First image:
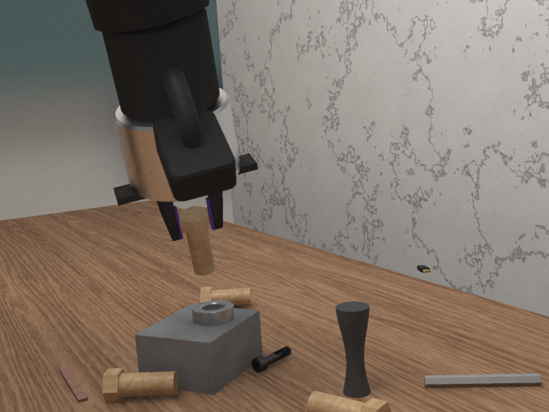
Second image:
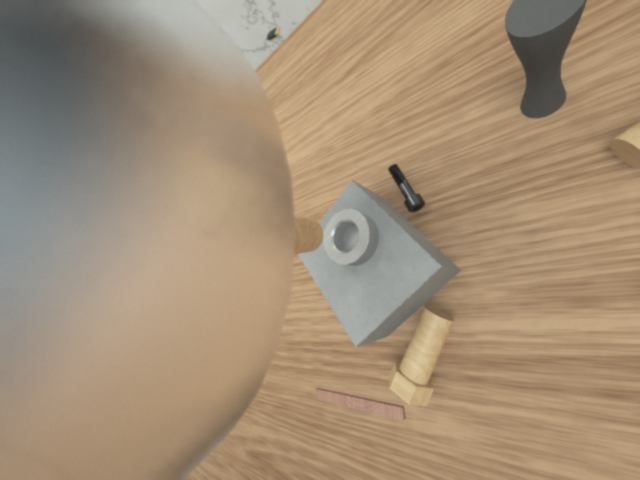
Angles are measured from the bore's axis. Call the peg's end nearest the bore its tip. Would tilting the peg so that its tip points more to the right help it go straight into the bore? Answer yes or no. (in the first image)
no
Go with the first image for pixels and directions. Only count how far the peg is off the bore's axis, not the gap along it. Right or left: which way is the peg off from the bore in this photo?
It's off to the left.
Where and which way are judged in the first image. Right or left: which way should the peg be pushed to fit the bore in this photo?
It should be pushed to the right.
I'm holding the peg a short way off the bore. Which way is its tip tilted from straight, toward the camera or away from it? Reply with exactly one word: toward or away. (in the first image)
away
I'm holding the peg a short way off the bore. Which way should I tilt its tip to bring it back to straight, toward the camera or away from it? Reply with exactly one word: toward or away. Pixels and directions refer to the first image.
toward
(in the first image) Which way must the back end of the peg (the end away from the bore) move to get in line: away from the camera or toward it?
Away from the camera
